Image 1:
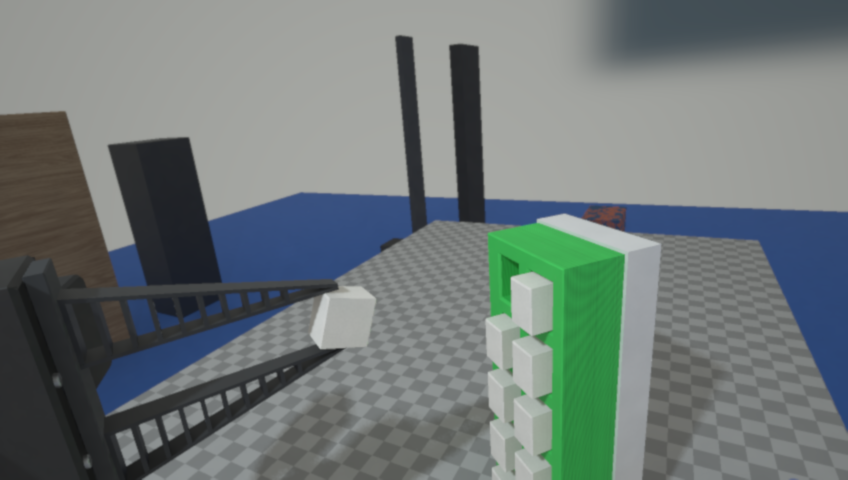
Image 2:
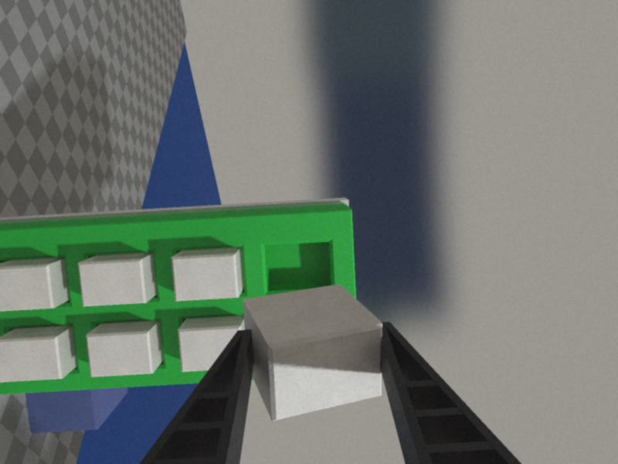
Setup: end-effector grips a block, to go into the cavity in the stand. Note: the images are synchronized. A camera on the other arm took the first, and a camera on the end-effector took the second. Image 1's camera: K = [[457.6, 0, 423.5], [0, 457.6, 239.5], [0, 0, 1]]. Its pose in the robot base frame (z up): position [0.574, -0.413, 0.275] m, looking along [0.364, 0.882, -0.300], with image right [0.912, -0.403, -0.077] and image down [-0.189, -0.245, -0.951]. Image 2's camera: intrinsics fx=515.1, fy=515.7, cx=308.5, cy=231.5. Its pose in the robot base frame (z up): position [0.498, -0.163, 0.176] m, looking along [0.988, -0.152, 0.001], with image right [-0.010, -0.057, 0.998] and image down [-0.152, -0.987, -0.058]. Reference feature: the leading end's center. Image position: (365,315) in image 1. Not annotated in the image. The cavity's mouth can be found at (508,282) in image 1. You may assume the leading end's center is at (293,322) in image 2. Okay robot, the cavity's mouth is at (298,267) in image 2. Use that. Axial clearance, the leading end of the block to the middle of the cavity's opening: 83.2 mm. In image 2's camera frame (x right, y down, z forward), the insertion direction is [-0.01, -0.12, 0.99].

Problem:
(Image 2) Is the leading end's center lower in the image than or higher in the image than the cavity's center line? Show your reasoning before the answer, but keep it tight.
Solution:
Leading end at (293,322), cavity at (298,267)
Gap along the axis ≈ 83.2 mm
Pushed straight in, it lands at (297,263)
Its miss has a component of 3.3 px up in the image
Scale that way ≈ 2.38 px/mm
Offset = 3.3 / 2.38 = 1.4 mm
Answer: Higher
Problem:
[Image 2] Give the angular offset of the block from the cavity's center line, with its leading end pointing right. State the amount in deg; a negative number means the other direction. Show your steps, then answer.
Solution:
Leading end at (293,322)
20 mm back along its center line: (320,360)
If it were straight, that would be at (291,349)
The difference has a component of 29.2 px right
At about 4.62 px/mm, that's 29.2 / 4.62 = 6.3 mm
Its rear end leans asin(6.3 / 20) = 18° that way, so its leading end points left
Answer: -18
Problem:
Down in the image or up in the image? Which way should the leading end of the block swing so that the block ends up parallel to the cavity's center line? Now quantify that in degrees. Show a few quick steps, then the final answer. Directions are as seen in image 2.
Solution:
Leading end at (293,322)
20 mm back along its center line: (320,360)
If it were straight, that would be at (291,349)
The difference has a component of 13.1 px down in the image
At about 4.46 px/mm, that's 13.1 / 4.46 = 2.9 mm
Its rear end leans asin(2.9 / 20) = 8° that way, so its leading end points up in the image
Answer: Down, 8°
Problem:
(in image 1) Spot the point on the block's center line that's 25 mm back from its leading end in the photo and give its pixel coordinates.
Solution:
(318,316)
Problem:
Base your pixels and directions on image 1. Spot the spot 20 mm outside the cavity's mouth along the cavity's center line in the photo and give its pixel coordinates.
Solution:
(477,289)
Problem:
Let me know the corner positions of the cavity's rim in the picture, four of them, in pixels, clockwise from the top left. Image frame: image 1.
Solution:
(499,254), (517,265), (518,310), (500,297)
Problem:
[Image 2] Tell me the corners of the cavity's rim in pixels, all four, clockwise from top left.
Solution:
(264,246), (329,242), (331,288), (267,291)
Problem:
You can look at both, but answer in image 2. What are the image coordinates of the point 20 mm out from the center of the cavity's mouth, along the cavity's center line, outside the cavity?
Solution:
(297,277)
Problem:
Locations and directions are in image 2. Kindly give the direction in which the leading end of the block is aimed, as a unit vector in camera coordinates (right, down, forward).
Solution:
[-0.32, -0.25, 0.91]
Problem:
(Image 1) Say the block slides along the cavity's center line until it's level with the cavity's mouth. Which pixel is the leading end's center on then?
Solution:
(507,281)
